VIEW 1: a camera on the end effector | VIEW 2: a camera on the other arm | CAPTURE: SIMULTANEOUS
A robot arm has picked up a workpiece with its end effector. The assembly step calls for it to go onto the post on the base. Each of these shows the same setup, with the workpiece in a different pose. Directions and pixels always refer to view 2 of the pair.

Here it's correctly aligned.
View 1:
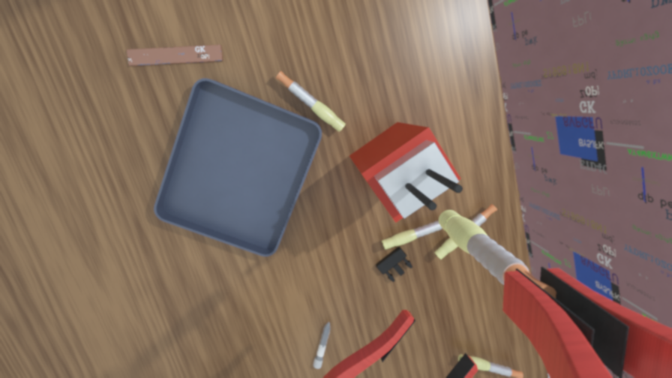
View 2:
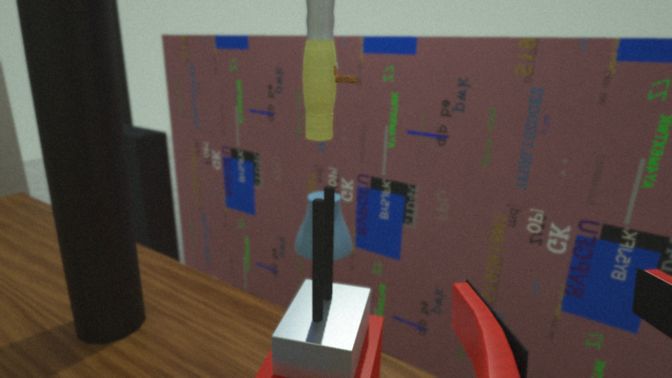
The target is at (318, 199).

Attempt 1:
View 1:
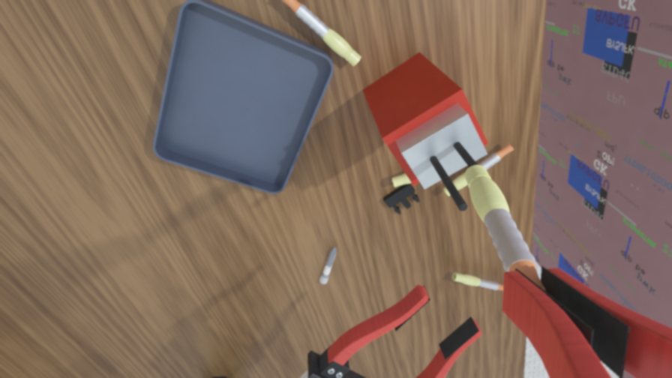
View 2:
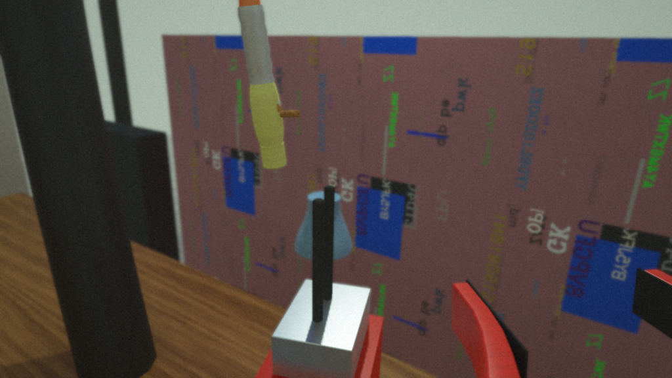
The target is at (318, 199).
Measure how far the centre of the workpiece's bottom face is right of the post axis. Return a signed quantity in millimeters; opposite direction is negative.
-20.3
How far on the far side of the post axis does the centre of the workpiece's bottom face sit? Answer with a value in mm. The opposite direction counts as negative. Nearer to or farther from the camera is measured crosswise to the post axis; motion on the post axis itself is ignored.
21.8
